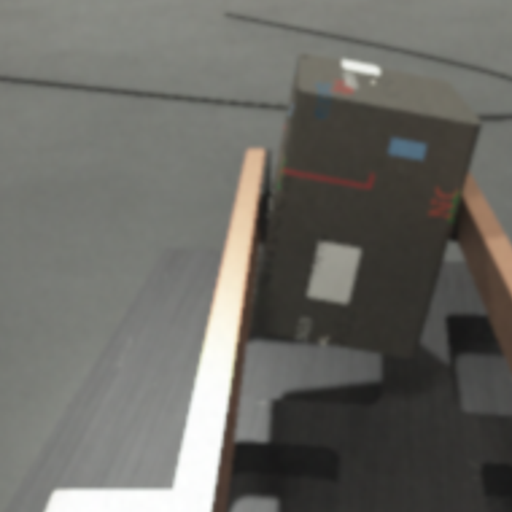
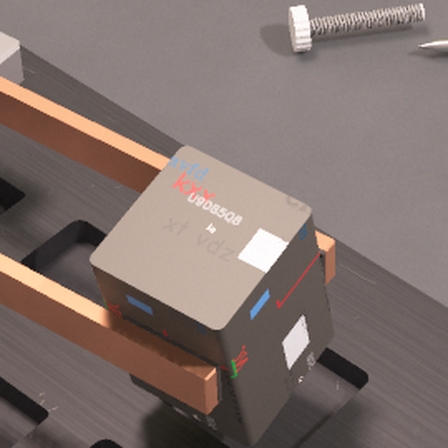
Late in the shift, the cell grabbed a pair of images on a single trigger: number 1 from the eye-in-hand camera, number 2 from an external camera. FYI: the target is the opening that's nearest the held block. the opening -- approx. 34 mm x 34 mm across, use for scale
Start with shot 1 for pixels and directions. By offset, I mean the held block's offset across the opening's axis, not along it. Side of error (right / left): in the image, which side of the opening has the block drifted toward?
Right

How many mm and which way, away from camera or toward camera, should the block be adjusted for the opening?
3.1 mm away from the camera.

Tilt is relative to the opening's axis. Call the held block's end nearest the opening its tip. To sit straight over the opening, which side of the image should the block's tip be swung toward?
Right

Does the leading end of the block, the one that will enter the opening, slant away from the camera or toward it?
toward

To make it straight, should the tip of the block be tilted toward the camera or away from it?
The tip should be tilted 2° away from the camera.

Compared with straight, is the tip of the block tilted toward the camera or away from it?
The tip is tilted 2° toward the camera.

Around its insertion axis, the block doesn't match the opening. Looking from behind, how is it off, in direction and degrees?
Counter-clockwise by 6°

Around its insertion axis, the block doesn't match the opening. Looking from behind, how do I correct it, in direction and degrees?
Clockwise by 6°

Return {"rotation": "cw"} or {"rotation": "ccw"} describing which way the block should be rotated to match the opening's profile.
{"rotation": "cw"}
